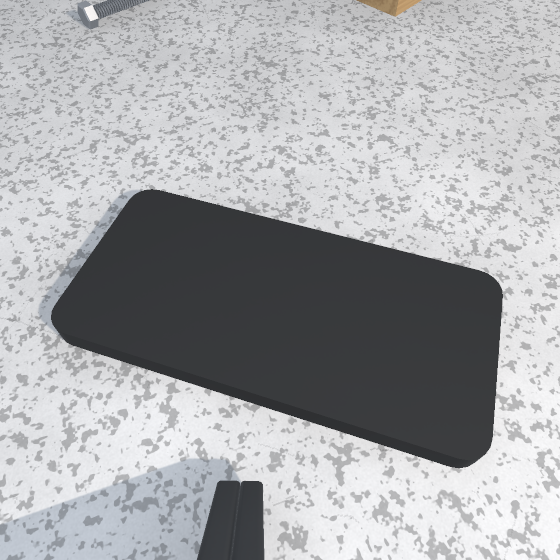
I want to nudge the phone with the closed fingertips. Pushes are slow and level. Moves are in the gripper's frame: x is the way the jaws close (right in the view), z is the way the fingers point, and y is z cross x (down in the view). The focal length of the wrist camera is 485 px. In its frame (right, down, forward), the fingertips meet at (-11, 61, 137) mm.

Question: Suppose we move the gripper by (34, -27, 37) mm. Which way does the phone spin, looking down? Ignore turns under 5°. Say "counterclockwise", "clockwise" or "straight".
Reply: counterclockwise
